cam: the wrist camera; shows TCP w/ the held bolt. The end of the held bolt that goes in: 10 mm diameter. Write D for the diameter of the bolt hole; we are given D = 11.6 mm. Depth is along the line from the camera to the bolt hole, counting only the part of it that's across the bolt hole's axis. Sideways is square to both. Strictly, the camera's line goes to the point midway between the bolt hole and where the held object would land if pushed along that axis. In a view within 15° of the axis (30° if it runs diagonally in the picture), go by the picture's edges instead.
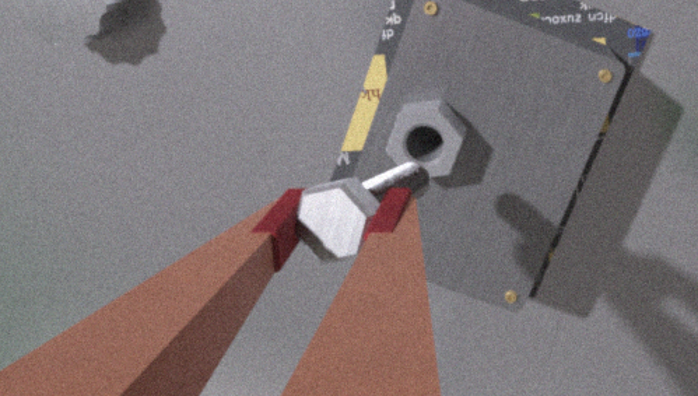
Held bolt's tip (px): (413,179)
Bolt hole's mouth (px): (424,145)
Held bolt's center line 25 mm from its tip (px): (381,197)
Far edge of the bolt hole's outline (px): (417,161)
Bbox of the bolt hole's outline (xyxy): [405, 126, 443, 163]
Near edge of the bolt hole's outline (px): (431,128)
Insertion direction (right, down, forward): [0.01, -0.26, 0.97]
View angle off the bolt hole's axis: 17°
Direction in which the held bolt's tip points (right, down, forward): [0.19, -0.10, 0.98]
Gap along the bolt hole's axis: 26.5 mm
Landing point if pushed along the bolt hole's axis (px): (424,152)
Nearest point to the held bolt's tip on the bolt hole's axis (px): (413,171)
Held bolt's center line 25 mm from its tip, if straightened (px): (400,212)

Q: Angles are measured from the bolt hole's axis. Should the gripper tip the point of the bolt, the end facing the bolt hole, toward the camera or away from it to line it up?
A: Toward the camera

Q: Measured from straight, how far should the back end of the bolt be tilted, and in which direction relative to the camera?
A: 4°, away from the camera

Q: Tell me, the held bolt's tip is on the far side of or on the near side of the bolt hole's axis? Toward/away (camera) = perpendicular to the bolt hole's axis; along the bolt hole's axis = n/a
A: Far side

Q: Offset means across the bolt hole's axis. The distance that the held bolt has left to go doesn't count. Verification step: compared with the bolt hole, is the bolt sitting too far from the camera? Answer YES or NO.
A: YES
